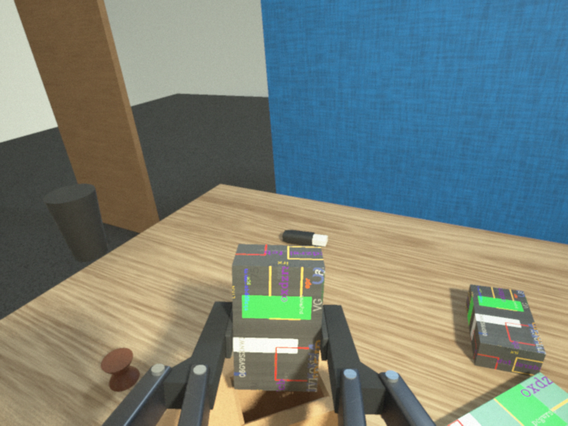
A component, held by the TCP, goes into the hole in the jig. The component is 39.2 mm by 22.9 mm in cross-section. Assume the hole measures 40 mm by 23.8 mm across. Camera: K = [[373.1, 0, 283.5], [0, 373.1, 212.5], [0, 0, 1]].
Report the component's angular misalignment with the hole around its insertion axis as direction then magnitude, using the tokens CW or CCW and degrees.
CW 17.5
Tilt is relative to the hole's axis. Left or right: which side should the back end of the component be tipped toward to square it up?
Left
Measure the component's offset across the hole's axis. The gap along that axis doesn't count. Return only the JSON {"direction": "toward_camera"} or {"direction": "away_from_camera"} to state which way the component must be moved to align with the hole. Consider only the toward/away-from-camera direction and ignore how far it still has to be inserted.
{"direction": "toward_camera"}
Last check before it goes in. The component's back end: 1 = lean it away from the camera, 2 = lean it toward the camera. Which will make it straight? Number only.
2
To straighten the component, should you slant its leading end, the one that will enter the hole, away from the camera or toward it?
away
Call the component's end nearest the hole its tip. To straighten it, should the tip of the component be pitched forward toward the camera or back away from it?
The tip should be pitched back away from the camera.
